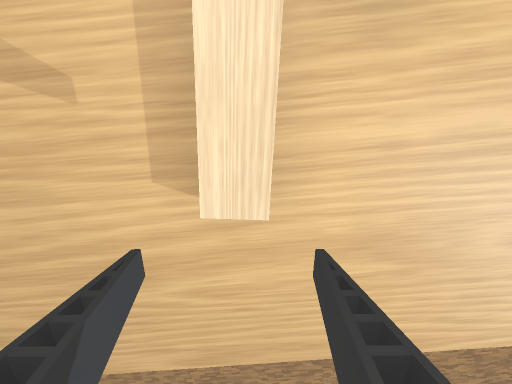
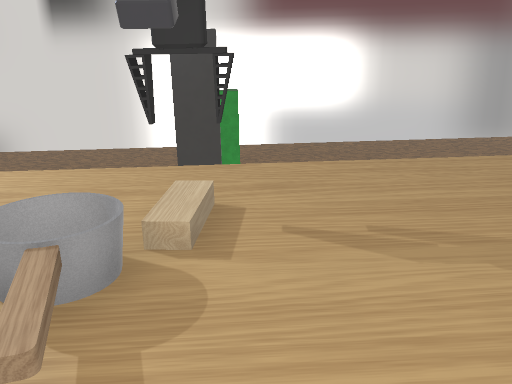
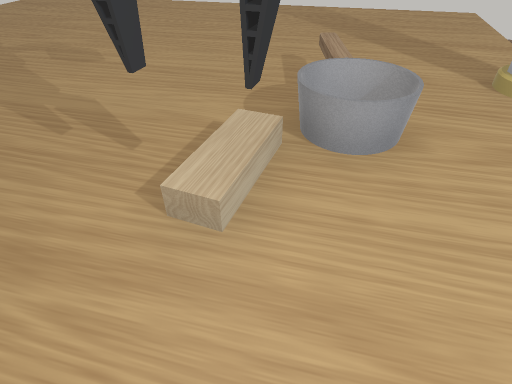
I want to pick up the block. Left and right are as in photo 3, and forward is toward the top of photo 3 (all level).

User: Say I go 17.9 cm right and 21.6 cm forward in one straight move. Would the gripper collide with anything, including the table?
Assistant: No
